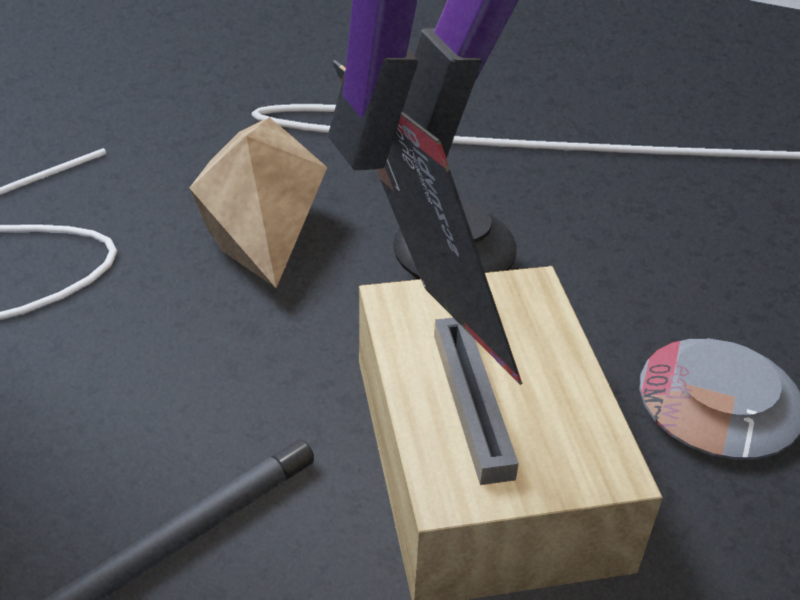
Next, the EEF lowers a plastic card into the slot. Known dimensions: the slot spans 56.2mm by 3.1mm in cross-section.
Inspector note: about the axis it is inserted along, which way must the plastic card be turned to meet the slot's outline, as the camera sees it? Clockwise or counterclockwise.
clockwise
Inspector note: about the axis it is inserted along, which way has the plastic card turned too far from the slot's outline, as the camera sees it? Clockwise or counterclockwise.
counterclockwise
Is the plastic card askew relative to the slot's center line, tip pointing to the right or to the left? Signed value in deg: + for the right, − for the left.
18
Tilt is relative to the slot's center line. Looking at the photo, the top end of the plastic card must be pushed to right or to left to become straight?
right
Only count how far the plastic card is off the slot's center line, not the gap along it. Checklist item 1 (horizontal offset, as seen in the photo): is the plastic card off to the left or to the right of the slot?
Left
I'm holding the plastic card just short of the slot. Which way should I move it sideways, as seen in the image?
Right.
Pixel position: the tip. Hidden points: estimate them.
(470, 333)
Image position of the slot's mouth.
(473, 386)
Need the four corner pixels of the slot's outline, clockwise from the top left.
(449, 325), (457, 324), (502, 454), (491, 456)
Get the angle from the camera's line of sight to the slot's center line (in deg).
44 degrees
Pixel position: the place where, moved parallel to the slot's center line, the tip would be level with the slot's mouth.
(465, 384)
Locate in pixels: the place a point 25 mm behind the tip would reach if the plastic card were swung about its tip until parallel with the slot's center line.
(477, 269)
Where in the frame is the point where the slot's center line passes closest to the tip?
(479, 335)
